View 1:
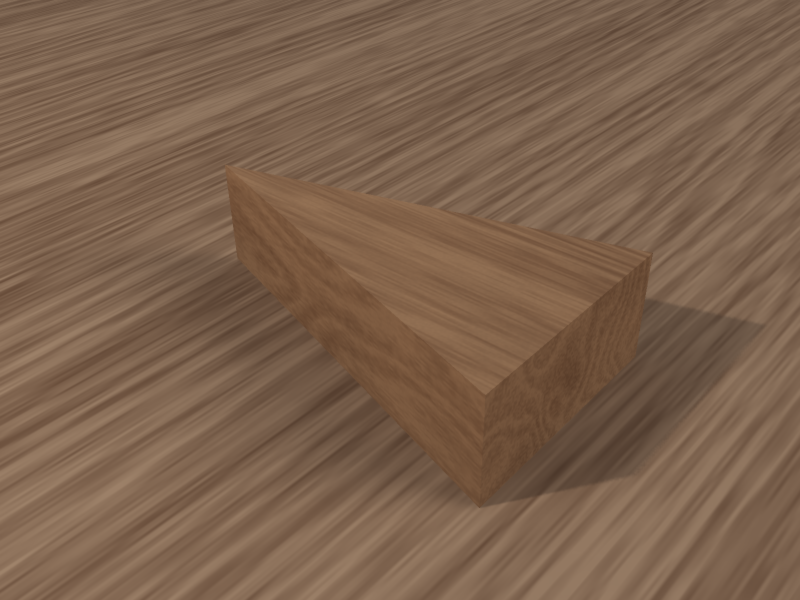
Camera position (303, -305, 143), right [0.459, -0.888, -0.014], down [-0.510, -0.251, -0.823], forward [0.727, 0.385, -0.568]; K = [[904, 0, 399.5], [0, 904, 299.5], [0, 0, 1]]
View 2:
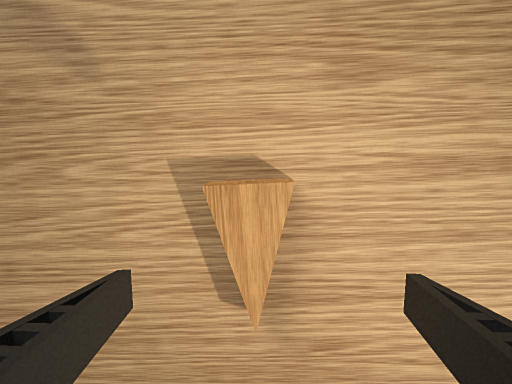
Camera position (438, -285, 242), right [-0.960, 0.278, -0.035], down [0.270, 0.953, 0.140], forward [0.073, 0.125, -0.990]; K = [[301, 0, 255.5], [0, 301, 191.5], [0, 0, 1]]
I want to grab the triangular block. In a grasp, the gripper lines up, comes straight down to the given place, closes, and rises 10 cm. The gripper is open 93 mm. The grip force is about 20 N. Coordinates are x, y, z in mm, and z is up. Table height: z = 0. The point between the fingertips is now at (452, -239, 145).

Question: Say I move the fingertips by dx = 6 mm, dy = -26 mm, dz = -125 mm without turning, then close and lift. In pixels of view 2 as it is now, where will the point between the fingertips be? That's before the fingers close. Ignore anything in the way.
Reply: (249, 183)

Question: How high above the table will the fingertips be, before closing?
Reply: 20 mm

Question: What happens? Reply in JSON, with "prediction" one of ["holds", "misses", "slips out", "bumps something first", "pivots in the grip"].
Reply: {"prediction": "holds"}
